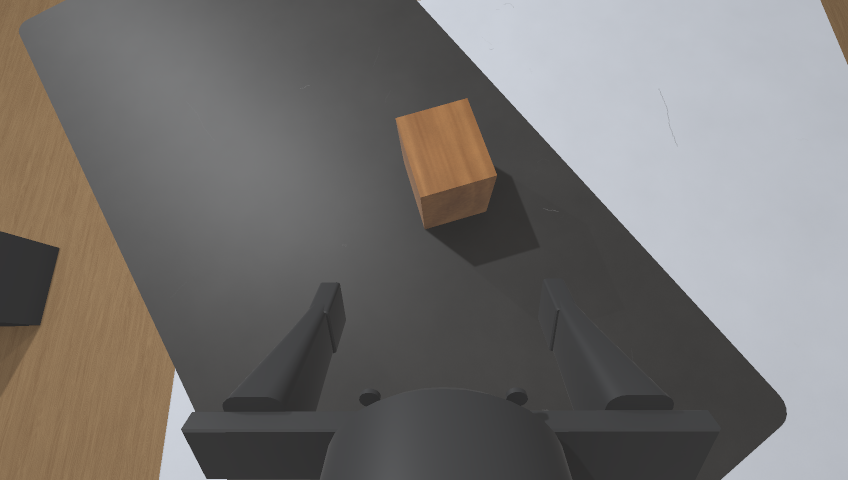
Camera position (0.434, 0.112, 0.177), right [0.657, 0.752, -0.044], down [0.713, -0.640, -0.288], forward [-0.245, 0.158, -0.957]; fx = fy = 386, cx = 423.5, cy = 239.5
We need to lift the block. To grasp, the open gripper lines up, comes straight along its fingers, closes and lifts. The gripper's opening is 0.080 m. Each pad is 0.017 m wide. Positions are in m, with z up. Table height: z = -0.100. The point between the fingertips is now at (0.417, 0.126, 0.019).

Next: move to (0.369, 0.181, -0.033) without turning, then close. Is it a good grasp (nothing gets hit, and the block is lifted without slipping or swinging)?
No

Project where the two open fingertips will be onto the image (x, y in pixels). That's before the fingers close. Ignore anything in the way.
(387, 190) and (524, 186)

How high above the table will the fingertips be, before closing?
0.067 m

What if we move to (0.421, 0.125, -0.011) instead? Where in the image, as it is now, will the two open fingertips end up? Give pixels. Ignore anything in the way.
(361, 318) and (529, 316)

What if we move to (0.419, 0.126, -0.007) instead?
(358, 311) and (528, 309)
